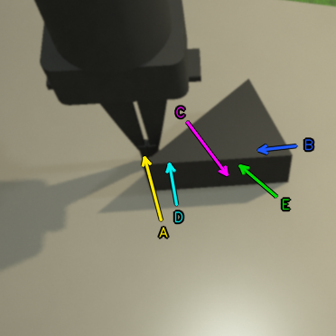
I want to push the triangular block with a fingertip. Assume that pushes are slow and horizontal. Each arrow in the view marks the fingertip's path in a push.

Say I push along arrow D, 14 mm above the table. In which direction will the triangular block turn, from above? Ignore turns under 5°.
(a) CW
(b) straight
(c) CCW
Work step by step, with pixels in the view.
The push goes from (176, 204) to (169, 164).
In the view, it goes mostly up.
The center of mass is at (229, 146). Projected to the push's height, it's at (229, 151).
The push's line passes left of the center of mass.
Pushing up, left of the center of mass, turns it clockwise.
Answer: a
